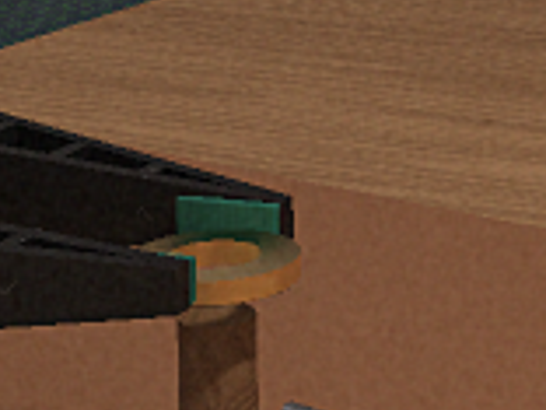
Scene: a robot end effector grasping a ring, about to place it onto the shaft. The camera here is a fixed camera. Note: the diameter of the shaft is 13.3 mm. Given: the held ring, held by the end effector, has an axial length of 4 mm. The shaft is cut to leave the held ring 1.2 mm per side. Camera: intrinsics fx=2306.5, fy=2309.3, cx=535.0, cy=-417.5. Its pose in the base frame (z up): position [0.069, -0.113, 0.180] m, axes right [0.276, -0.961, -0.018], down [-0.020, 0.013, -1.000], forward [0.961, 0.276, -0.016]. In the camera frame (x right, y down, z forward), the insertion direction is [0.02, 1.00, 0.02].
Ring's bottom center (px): [215, 279]
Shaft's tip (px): [216, 314]
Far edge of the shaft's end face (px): [216, 301]
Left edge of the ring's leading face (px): [128, 284]
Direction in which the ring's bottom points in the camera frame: [0.02, 1.00, 0.02]
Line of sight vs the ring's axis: 72.6 degrees
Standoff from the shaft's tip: 6.3 mm
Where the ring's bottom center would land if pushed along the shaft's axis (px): [216, 316]
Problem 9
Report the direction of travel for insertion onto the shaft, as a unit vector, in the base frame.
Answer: [0.00, 0.00, -1.00]
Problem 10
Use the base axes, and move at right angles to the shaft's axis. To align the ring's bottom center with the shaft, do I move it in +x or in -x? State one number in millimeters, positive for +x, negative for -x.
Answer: 1.1
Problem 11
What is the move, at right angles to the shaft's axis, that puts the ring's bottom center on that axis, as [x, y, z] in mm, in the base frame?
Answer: [1.1, 0.3, 0.0]
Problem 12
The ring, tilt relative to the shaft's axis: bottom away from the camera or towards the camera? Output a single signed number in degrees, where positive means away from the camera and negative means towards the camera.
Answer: 0.0
